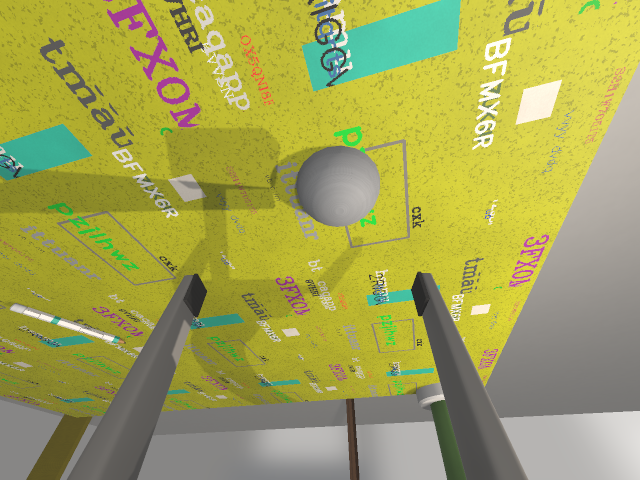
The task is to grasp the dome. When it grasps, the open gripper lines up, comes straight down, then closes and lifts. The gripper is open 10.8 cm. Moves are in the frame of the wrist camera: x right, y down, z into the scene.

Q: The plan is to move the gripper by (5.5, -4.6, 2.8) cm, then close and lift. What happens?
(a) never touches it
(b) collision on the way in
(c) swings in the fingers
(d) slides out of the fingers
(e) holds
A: b

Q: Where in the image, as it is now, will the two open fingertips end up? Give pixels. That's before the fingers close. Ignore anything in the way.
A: (311, 201) and (488, 198)

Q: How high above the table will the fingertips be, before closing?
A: 1.4 cm

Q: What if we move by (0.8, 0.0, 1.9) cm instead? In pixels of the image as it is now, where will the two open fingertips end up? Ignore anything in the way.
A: (230, 277) and (416, 275)

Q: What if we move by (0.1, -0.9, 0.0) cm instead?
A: (205, 264) and (416, 262)

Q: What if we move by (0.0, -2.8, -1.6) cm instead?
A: (188, 225) and (426, 222)

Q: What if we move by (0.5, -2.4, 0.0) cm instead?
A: (212, 234) and (423, 232)
